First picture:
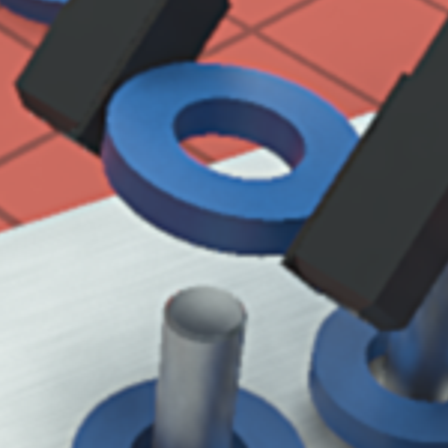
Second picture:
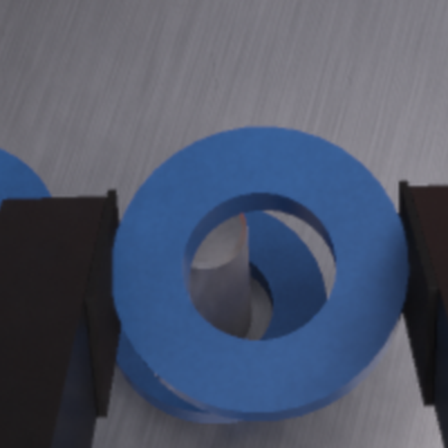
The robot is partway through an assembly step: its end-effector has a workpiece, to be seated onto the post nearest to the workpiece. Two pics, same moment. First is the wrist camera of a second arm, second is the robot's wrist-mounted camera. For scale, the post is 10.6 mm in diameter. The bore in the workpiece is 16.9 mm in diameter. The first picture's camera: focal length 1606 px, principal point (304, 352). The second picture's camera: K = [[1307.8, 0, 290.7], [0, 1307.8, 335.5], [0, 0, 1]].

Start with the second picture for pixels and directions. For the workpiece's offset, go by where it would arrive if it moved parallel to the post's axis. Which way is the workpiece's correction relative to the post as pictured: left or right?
Left
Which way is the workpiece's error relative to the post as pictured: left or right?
Right
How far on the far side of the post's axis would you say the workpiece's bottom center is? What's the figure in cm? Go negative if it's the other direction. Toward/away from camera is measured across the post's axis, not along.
-1.20
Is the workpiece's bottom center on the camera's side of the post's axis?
yes
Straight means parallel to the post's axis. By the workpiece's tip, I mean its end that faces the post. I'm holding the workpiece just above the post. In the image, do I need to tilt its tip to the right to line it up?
No
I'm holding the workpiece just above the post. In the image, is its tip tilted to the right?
Yes
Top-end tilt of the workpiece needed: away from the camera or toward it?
The top end needs tilting 5° away from the camera.
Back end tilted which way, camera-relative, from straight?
Toward the camera.
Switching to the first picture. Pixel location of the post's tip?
(205, 310)
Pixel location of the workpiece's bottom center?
(230, 176)
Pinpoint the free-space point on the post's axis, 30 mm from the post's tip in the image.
(225, 112)
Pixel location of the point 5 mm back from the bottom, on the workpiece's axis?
(237, 143)
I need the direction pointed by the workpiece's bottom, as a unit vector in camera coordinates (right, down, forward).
[-0.22, 0.73, 0.65]
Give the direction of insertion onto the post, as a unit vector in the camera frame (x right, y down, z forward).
[-0.12, 0.72, 0.69]
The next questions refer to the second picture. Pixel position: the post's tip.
(204, 227)
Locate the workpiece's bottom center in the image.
(262, 280)
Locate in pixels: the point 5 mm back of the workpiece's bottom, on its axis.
(259, 268)
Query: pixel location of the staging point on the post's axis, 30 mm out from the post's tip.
(188, 110)
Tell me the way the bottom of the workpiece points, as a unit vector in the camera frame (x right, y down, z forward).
[0.04, 0.23, 0.97]
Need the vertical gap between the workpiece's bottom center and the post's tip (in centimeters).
1.09
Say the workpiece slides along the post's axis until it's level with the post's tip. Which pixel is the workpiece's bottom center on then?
(263, 313)
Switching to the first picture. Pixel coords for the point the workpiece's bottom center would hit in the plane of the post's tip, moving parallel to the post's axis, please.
(223, 242)
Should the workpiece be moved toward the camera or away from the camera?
toward the camera
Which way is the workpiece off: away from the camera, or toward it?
away
